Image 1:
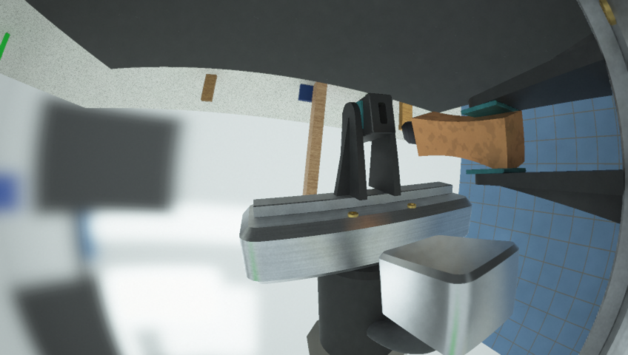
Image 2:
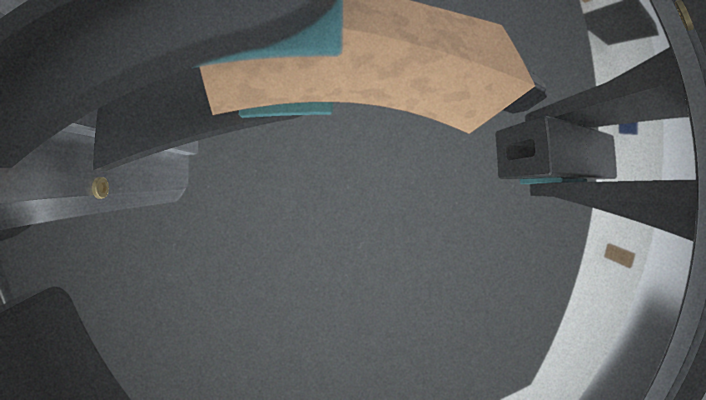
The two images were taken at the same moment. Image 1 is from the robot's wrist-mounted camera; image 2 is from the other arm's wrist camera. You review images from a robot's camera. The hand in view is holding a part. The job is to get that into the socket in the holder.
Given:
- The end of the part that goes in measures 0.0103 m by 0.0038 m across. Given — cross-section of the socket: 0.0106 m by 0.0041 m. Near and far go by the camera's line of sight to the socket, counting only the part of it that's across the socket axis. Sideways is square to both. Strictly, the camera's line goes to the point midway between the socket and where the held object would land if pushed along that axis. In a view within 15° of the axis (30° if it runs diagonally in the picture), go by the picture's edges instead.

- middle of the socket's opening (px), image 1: (382, 113)
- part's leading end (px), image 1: (404, 132)
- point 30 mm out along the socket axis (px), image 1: (423, 93)
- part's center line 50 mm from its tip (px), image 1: (496, 139)
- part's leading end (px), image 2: (534, 99)
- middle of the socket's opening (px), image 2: (519, 150)
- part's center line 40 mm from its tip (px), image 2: (350, 44)
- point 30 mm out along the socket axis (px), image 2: (404, 142)
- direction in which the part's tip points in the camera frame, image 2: [0.95, -0.02, 0.31]
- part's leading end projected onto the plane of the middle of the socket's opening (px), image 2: (543, 102)
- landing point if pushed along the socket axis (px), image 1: (401, 133)
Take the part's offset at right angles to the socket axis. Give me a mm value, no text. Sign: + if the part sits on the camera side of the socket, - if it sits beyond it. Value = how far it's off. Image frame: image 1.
-6
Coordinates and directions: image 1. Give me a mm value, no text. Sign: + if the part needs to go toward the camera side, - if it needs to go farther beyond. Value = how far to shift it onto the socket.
6
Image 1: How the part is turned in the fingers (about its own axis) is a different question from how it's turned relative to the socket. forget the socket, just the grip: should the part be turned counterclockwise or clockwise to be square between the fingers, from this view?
clockwise
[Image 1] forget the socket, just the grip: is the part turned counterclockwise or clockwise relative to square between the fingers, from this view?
counterclockwise
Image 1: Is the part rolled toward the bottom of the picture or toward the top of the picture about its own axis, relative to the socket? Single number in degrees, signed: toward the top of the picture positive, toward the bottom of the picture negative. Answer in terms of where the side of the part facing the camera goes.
-16
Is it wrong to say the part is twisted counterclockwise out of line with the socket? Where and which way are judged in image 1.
No
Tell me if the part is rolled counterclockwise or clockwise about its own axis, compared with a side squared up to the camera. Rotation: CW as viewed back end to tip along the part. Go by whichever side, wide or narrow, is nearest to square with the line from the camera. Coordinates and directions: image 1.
counterclockwise
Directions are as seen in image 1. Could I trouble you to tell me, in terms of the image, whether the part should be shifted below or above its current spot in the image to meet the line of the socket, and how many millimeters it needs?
Above, 12 mm
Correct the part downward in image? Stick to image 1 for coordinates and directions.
No
